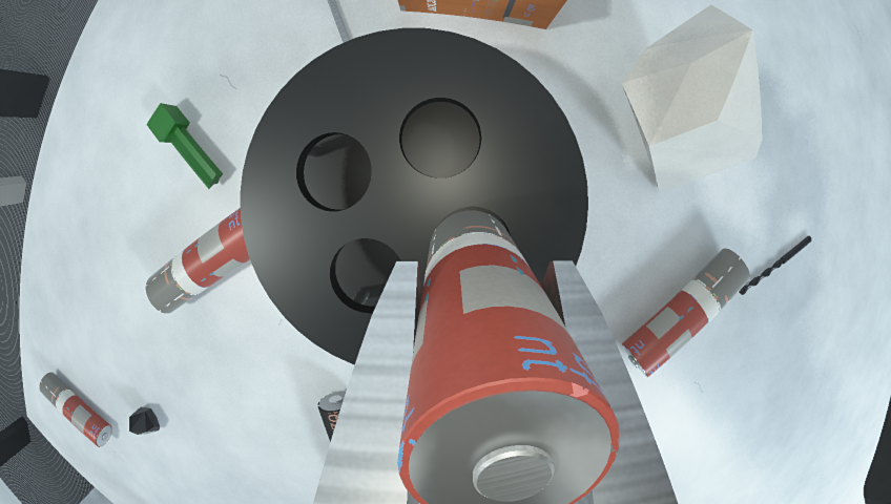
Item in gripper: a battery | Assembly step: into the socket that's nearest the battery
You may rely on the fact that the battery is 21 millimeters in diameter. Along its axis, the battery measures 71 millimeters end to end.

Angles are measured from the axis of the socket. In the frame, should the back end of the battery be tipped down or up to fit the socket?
up
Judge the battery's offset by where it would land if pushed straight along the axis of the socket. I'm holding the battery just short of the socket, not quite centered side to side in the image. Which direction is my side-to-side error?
Leftward.
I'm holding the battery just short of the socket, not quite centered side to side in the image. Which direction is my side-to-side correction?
Rightward.
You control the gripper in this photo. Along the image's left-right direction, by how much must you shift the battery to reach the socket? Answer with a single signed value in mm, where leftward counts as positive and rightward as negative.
-1.2 mm
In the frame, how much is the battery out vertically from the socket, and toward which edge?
1.1 mm, toward the top edge
